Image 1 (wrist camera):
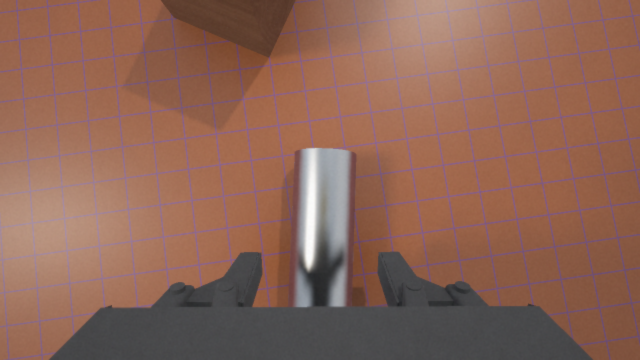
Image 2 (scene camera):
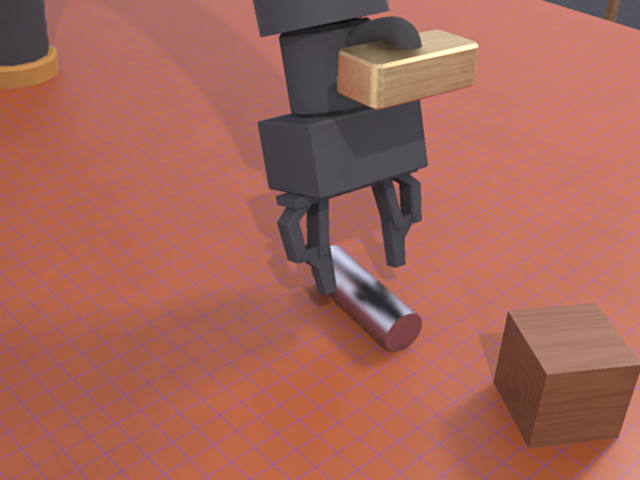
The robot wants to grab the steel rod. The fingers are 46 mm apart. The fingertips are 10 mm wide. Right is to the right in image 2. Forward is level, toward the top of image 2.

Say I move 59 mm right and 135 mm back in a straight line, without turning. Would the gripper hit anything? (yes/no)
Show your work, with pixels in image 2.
Path of the gripper's tip: (362, 277) to (492, 439)
Height above the table: 25 mm to 25 mm
After 100 mm, a finger hits the cube at (508, 312).
Answer: yes
